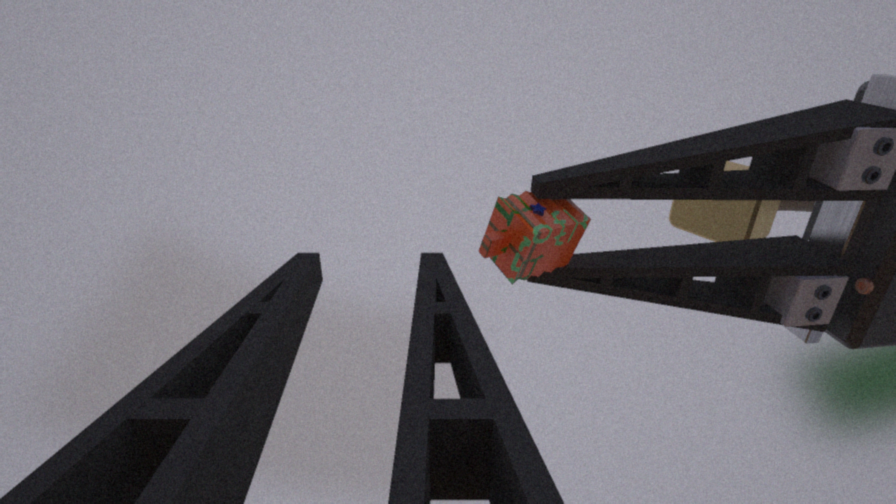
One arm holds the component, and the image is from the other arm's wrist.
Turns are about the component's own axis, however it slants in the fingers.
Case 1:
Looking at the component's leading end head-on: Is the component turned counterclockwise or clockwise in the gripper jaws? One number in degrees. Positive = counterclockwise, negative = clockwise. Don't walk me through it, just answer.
-19.4
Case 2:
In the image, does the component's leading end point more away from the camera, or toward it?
Toward
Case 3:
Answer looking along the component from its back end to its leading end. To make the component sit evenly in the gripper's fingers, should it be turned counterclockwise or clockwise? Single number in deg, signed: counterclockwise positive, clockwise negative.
-19.4
